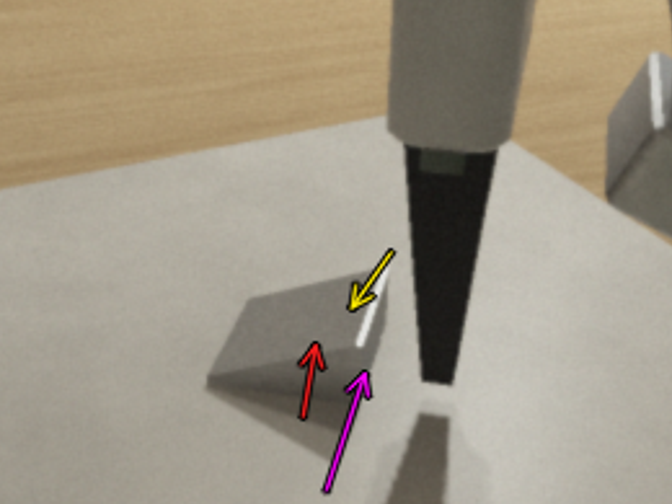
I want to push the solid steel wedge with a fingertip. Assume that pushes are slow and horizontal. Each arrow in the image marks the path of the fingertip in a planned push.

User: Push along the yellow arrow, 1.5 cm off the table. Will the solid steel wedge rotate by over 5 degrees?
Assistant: Yes.
